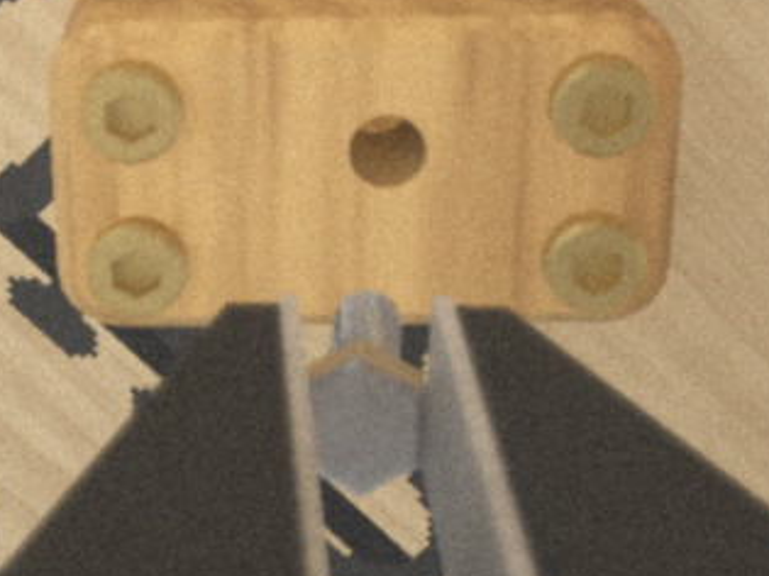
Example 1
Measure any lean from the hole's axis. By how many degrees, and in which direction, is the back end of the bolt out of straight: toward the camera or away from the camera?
11°, toward the camera
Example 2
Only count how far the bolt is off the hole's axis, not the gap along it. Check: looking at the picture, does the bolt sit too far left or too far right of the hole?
Too far left
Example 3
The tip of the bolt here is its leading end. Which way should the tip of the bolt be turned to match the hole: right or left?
Left
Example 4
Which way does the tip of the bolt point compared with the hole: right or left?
Right
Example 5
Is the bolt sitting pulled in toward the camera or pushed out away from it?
Pushed out away from the camera, 6 mm.
